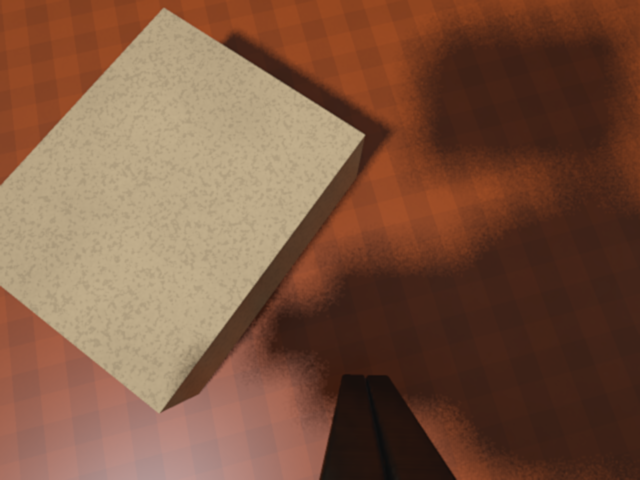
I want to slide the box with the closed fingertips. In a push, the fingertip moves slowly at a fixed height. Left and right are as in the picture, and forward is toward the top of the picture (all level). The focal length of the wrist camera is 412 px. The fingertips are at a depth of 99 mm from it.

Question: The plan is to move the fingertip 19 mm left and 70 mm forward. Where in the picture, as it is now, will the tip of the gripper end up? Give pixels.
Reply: (289, 126)

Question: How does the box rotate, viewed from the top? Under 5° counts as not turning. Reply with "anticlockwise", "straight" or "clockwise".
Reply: anticlockwise

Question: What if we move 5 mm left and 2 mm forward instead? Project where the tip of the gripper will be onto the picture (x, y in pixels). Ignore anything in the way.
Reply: (345, 380)

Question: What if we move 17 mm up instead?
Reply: (372, 402)

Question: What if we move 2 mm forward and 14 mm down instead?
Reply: (359, 376)
